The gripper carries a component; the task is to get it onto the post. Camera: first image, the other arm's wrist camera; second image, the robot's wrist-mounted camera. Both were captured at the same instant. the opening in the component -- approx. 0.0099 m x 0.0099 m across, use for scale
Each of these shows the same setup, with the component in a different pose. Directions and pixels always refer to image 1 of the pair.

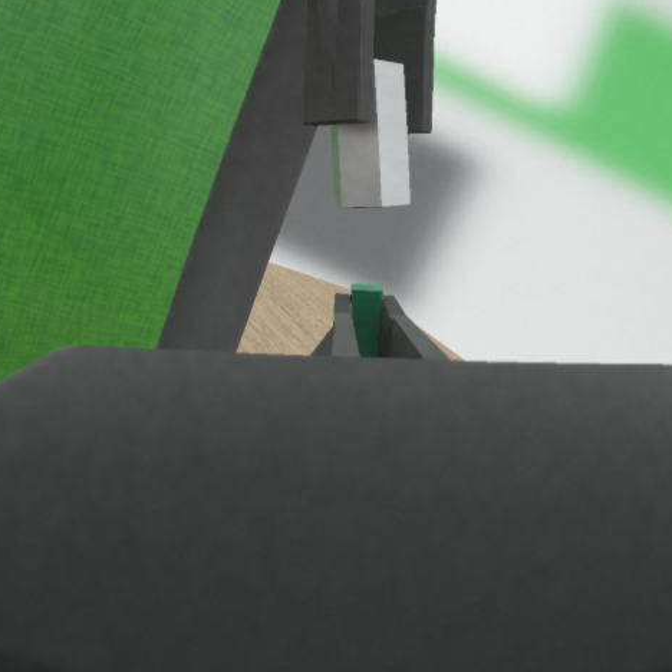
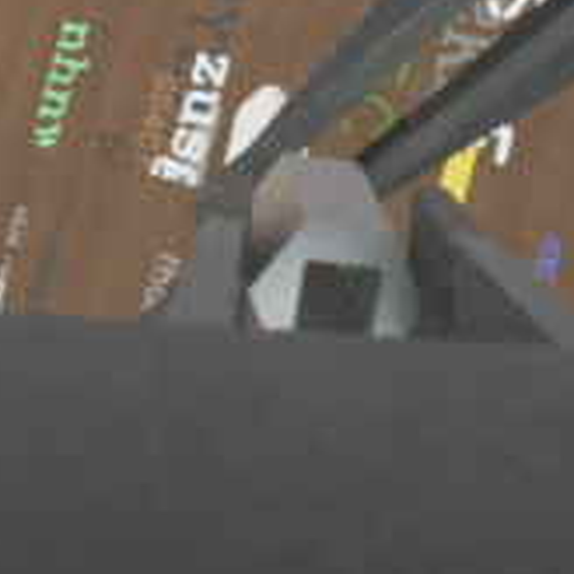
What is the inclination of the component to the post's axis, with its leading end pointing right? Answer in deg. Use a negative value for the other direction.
5
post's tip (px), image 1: [366, 287]
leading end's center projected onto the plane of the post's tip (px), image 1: [367, 293]
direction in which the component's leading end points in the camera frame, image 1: [0.05, 0.96, 0.27]
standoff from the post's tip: 25.3 mm

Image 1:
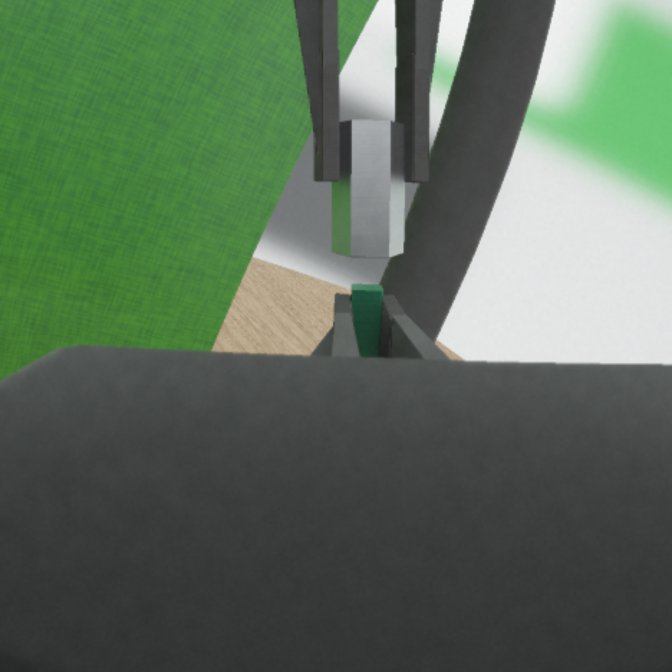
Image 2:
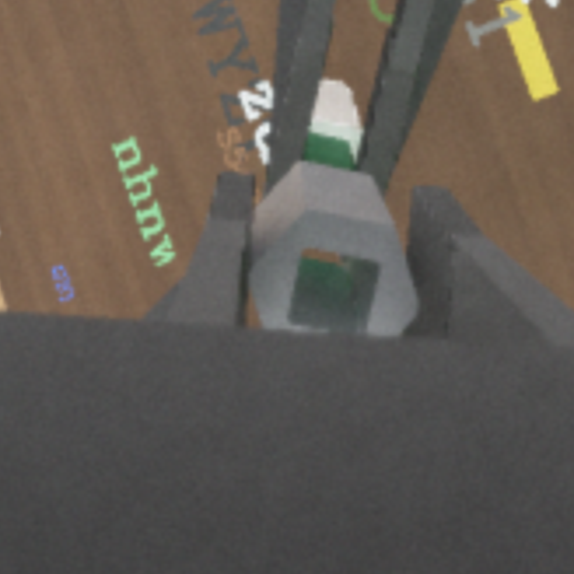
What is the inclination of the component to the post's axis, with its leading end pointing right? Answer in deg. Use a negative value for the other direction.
2
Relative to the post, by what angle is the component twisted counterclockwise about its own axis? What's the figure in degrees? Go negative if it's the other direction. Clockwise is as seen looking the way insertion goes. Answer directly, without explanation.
1
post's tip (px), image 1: [366, 287]
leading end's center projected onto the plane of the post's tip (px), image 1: [366, 285]
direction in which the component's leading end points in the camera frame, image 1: [0.00, 0.96, 0.27]
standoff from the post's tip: 10.3 mm

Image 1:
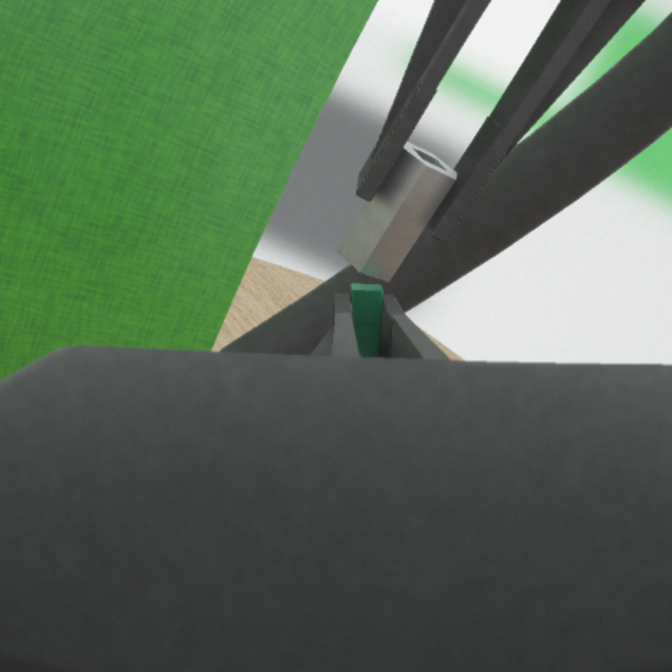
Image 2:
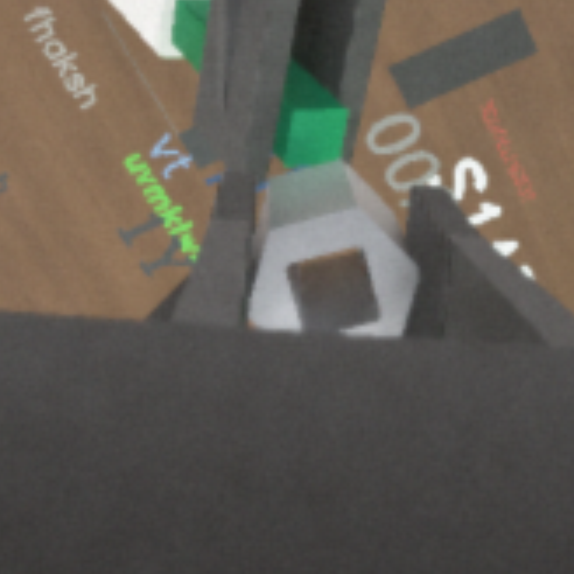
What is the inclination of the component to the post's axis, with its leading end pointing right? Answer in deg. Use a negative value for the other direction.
-26
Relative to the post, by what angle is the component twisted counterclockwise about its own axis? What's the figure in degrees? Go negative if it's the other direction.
19
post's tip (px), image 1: [366, 287]
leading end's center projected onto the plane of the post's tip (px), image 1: [365, 279]
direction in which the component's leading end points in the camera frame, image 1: [-0.46, 0.73, 0.52]
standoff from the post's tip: 6.2 mm

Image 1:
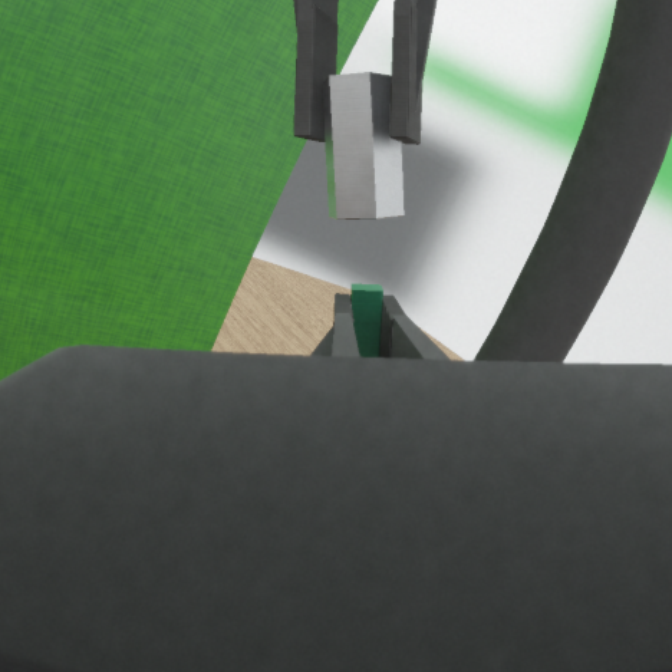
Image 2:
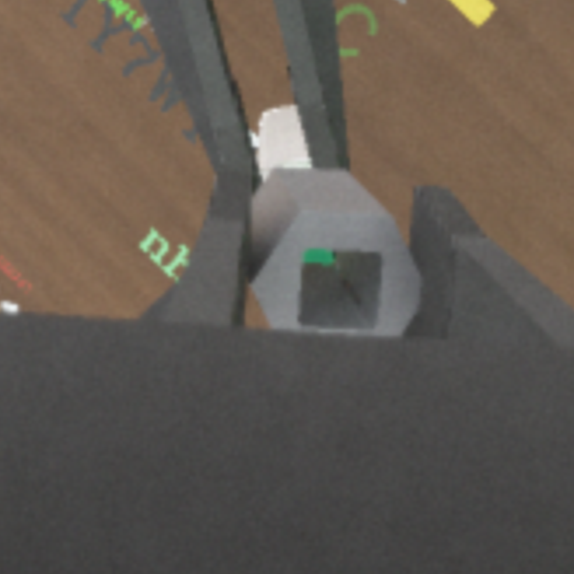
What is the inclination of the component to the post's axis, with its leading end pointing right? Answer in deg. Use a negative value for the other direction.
5
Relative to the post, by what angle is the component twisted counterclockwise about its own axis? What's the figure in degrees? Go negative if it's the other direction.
-18
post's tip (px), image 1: [366, 287]
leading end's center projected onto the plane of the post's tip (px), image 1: [362, 292]
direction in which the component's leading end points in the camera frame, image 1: [0.05, 0.96, 0.27]
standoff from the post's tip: 22.1 mm
